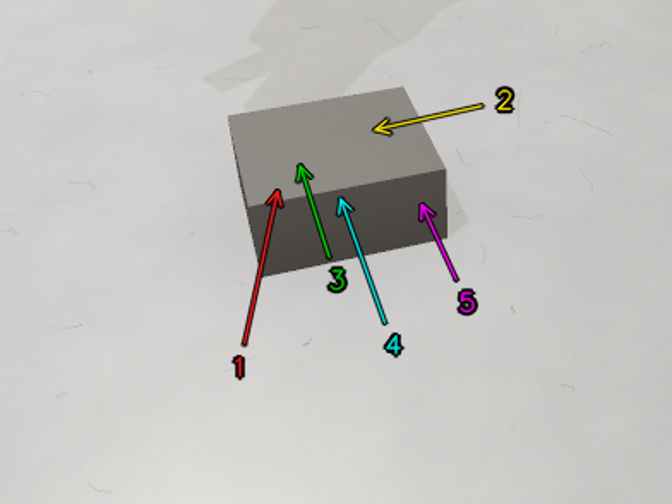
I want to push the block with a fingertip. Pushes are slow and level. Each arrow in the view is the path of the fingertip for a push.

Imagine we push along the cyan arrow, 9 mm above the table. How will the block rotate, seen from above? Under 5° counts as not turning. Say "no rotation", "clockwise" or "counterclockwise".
no rotation

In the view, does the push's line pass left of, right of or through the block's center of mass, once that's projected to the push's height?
Through it

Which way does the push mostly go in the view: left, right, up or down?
up

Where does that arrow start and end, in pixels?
From (384, 323) to (340, 199)
